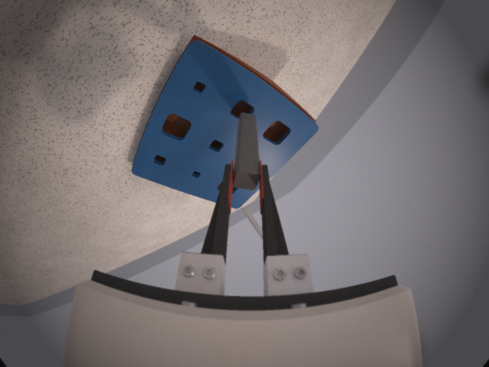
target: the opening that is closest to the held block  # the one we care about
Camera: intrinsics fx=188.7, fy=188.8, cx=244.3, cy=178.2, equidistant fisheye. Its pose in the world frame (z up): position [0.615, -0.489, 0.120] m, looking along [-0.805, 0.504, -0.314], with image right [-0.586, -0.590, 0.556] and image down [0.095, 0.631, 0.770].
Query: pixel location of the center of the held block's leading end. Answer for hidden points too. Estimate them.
(247, 120)

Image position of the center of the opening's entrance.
(242, 111)

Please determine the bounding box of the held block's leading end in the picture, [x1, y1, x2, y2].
[238, 112, 256, 128]

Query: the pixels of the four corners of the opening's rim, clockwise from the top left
(240, 99), (255, 109), (244, 123), (228, 114)

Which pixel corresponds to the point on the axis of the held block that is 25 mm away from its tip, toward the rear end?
(246, 134)

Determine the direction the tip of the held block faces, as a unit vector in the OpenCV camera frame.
[0.02, -0.71, 0.71]

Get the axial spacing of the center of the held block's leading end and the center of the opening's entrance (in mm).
11.6

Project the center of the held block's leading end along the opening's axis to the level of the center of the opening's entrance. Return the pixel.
(244, 114)

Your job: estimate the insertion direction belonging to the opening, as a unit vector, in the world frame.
[-0.53, 0.00, -0.85]

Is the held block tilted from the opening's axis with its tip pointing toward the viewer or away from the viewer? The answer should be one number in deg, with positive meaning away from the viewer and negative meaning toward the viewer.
+4

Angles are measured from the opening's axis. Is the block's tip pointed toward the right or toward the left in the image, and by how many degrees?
Toward the right, 9°

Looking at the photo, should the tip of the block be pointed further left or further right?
It should be pointed further left.

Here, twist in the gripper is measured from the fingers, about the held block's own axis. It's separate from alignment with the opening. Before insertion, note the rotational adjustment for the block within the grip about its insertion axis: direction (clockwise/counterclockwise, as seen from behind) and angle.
Counterclockwise, 12°

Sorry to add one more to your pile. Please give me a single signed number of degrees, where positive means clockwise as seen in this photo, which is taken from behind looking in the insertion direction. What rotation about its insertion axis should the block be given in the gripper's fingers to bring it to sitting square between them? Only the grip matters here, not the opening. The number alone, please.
-12

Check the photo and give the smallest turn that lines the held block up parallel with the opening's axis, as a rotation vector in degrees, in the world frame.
[5, -8, -3]

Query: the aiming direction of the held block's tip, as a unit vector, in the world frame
[-0.65, -0.10, -0.76]

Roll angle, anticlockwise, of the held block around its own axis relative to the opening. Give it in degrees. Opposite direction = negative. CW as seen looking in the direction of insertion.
+25

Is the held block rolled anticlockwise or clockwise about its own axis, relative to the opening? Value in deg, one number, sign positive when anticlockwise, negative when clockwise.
+25

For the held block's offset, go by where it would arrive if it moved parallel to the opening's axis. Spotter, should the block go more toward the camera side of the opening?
Yes

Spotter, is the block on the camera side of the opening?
No
